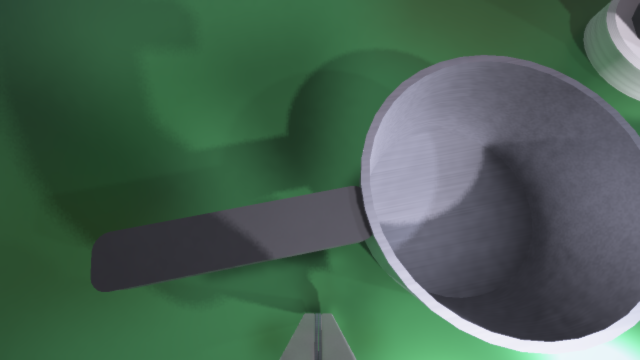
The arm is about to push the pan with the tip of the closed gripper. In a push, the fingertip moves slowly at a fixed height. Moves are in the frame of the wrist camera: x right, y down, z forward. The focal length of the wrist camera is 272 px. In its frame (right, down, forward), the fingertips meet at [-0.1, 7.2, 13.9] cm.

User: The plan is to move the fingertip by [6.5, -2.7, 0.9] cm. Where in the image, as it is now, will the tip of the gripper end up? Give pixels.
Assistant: [437, 262]

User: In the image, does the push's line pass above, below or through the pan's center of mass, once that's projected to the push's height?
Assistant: Below it

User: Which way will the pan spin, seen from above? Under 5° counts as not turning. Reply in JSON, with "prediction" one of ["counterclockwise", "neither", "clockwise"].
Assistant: {"prediction": "counterclockwise"}

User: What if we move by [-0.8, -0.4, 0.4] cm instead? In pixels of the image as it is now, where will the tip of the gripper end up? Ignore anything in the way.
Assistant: [302, 309]

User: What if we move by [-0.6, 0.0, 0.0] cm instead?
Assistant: [306, 321]
